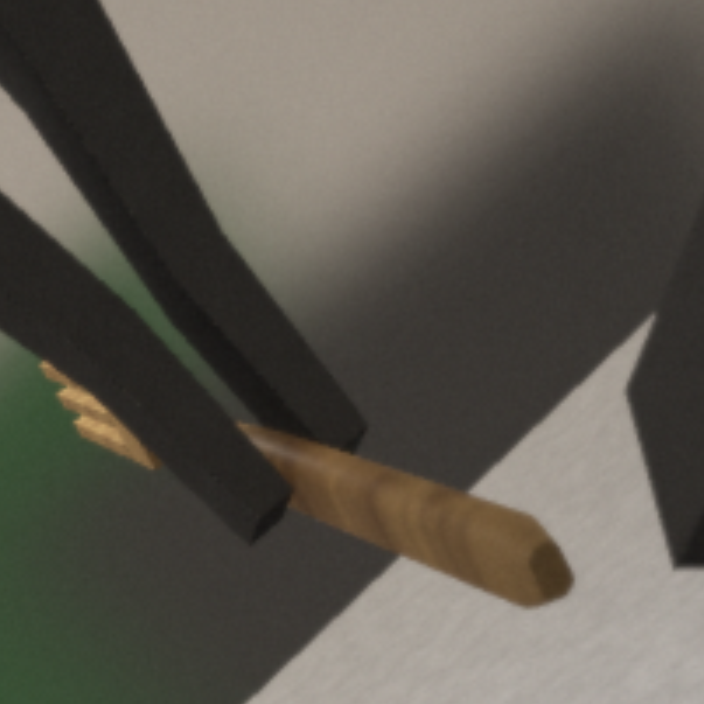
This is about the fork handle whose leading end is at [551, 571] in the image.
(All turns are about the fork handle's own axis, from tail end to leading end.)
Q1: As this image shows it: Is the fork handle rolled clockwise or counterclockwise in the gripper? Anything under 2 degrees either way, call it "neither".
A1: clockwise
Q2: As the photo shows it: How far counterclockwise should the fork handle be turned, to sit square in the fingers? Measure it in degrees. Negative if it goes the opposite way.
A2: 7
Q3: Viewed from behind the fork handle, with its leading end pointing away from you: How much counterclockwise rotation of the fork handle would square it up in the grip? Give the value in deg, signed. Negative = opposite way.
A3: -7
